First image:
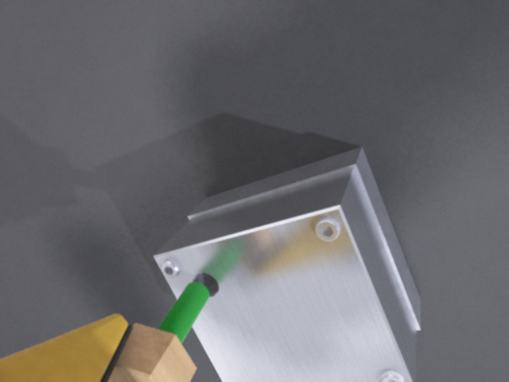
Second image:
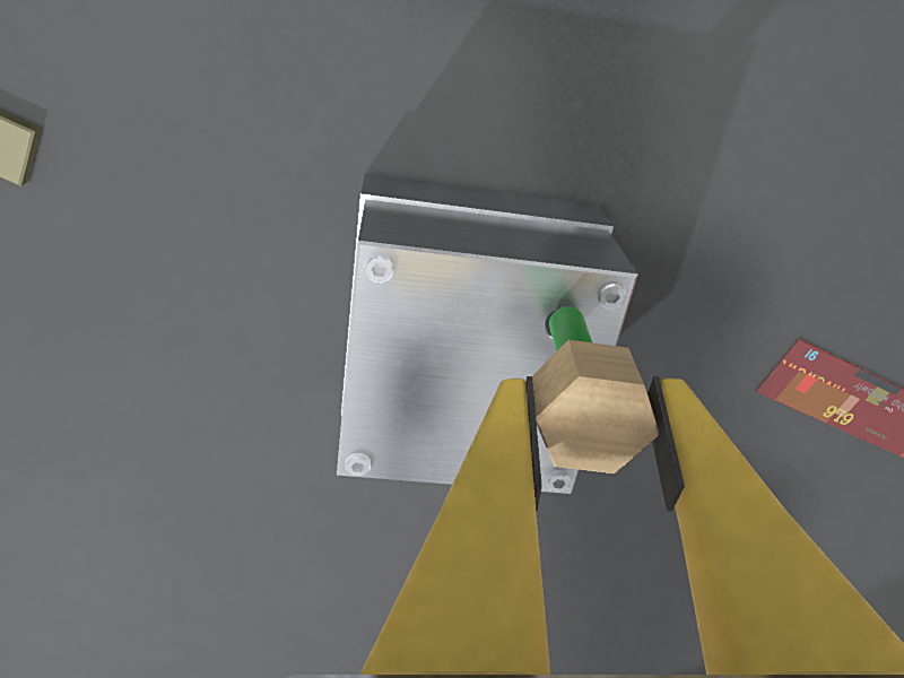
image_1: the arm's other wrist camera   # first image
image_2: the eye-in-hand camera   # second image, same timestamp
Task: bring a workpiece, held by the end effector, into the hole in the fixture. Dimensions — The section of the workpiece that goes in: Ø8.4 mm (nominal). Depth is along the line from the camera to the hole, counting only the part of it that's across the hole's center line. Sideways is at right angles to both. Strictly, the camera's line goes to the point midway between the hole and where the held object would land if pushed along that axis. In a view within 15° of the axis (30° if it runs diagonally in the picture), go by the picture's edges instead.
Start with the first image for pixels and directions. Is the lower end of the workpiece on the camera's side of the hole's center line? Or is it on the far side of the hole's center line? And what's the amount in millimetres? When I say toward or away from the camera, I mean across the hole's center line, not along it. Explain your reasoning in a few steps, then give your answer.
The first image: tip at (198, 290), hole at (205, 284)
The second image: tip at (566, 321), hole at (564, 324)
Let g be the gap along the axis, d the offset away from the first image's camera, and s the offset to the right in the first image
s ≈ -0.8 mm
In the first image it looks 2.9 mm out along the axis: 0.69 g + 0.72 d = 2.9
In the second image it looks -0.5 mm out along the axis: 0.51 g - 0.86 d + 0.02 s = -0.5
Solving: g = 2.2 mm, d = 1.9 mm
Answer: Far side, 1.9 mm

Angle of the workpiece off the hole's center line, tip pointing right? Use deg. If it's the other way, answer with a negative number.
-3

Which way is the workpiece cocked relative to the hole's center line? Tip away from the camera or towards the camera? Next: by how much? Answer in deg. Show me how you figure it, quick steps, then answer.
If it were straight, the workpiece would be seen about 45° from end-on
It's seen about 46° from end-on
Its tail end leans 46 - 45 = 1° away from the camera, so its tip points towards the camera
Answer: Towards, 1 degree
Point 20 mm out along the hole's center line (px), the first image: (177, 323)
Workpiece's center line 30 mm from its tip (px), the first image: (154, 359)
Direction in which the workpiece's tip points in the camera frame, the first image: [0.29, -0.44, 0.85]
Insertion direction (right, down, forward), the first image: [0.32, -0.39, 0.86]
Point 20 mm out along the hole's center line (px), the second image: (581, 367)
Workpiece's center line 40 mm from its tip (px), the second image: (595, 420)
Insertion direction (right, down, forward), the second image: [-0.05, -0.49, 0.87]
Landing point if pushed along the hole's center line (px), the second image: (564, 316)
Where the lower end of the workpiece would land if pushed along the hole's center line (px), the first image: (201, 286)
